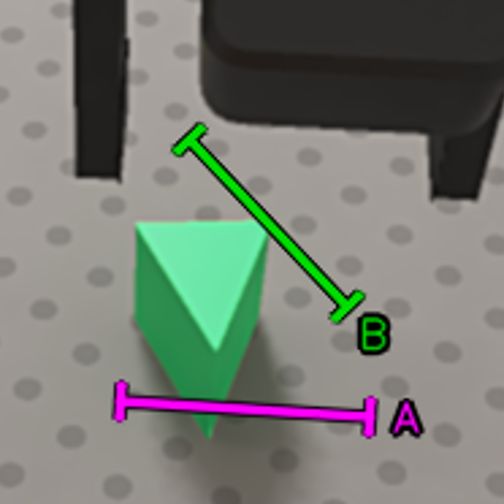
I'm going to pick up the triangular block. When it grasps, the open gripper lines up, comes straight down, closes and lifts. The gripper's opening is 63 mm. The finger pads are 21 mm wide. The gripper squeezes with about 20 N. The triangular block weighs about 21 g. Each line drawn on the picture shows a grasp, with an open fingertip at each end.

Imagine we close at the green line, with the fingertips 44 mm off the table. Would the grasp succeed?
No
